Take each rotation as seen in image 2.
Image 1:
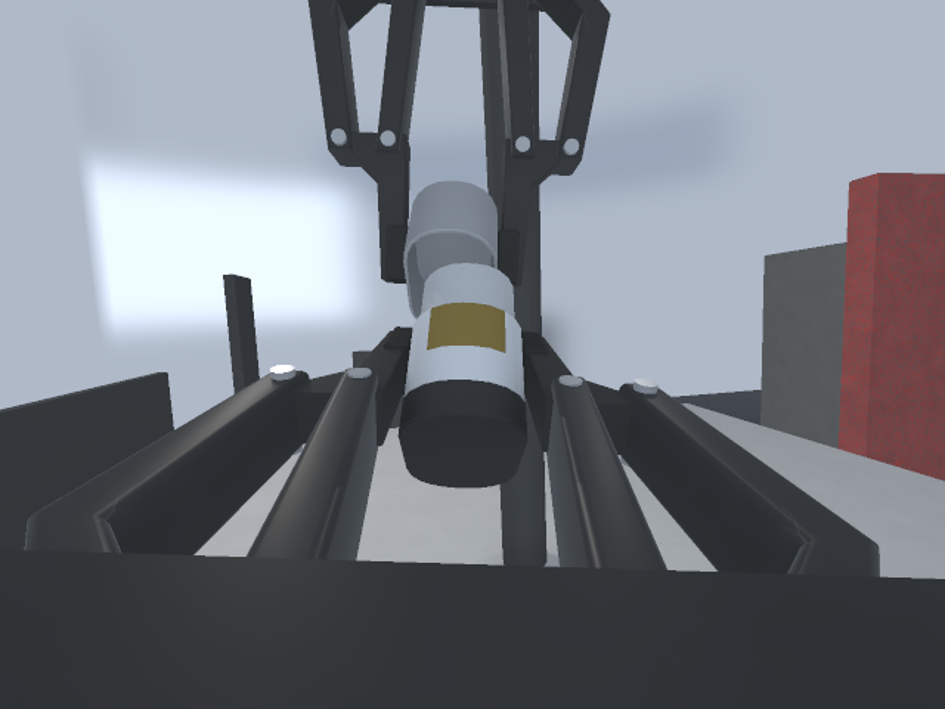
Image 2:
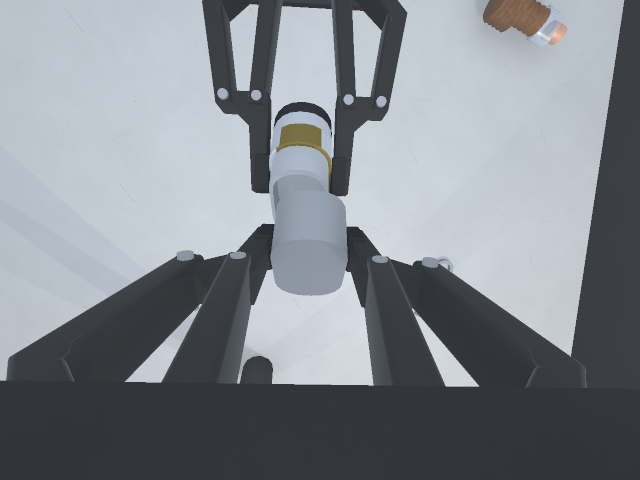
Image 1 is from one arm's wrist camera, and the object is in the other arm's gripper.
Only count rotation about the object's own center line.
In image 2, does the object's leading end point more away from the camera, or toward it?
away
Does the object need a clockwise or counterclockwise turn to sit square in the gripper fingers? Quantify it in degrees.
0°
